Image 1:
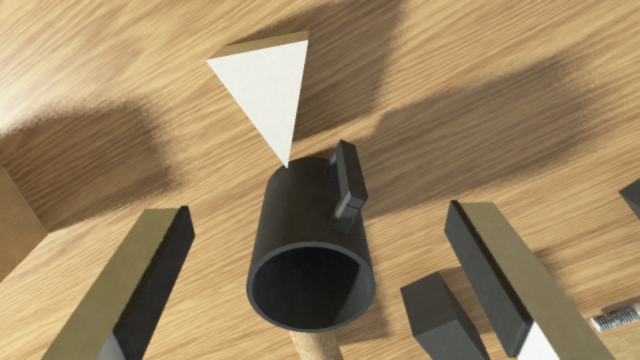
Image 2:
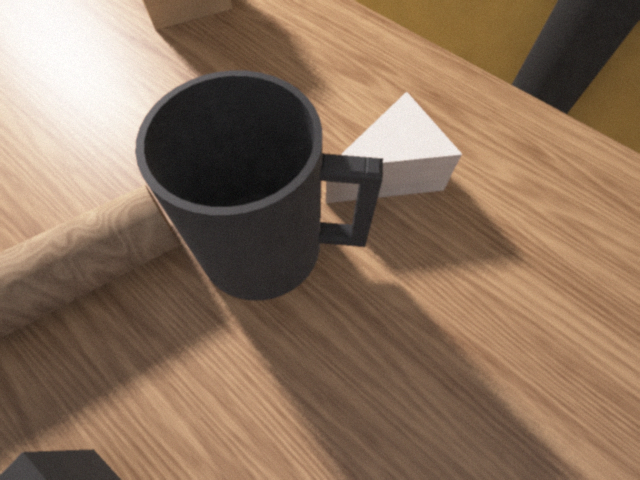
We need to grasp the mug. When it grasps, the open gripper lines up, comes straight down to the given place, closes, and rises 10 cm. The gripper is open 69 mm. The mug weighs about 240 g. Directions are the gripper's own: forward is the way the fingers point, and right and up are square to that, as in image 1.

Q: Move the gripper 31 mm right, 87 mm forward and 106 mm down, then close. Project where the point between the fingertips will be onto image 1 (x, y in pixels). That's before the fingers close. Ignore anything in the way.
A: (367, 268)

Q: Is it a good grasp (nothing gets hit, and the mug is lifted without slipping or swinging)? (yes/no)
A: yes
